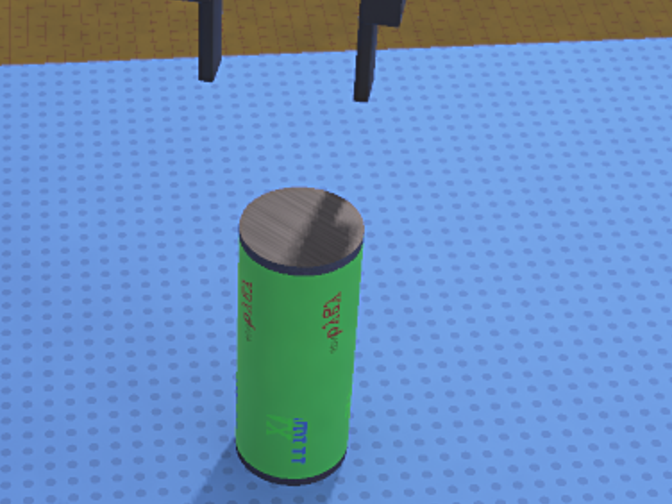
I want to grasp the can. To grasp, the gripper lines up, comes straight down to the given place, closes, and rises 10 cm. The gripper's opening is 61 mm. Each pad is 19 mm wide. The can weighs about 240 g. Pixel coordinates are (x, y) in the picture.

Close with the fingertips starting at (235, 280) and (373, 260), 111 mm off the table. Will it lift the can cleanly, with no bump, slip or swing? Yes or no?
Yes
